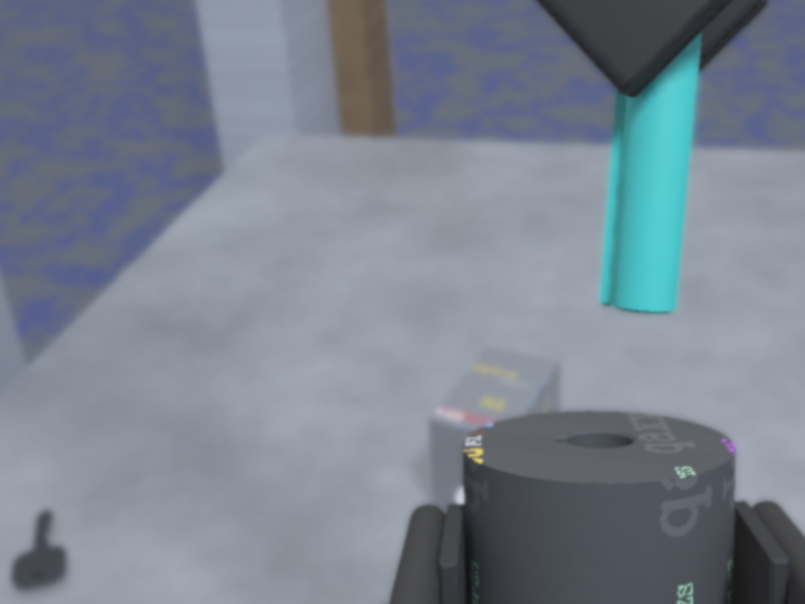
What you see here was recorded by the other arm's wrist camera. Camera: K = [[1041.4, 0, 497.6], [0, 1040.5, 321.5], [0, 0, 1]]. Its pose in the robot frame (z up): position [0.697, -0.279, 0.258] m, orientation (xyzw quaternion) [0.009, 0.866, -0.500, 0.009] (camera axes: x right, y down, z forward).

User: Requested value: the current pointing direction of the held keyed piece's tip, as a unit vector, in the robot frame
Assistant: [0.09, 0.36, -0.93]
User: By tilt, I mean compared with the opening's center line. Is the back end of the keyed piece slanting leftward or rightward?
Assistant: It slants rightward.
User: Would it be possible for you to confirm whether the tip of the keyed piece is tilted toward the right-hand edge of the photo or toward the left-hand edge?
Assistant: It is tilted toward the left-hand edge.
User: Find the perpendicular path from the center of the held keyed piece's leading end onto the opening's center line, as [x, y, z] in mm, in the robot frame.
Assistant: [5.9, 0.6, 0.3]
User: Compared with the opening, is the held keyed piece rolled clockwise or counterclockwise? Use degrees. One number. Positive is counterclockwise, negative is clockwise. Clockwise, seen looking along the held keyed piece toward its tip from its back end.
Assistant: -22
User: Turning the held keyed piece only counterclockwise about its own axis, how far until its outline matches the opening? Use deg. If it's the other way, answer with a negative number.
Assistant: 22
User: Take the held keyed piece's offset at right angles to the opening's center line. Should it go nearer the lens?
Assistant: Yes
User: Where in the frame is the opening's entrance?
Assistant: (599, 438)
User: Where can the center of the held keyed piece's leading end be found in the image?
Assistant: (642, 309)
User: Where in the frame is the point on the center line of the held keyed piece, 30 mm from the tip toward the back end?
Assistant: (662, 85)
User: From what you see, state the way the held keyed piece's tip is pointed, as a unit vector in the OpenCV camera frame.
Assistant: [-0.06, 0.99, 0.15]
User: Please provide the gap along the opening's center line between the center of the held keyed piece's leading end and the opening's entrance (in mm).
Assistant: 18 mm
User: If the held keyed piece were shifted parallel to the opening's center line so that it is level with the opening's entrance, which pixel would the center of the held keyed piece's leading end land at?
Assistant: (641, 437)
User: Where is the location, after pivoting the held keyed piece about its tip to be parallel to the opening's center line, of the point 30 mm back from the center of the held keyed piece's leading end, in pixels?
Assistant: (645, 85)
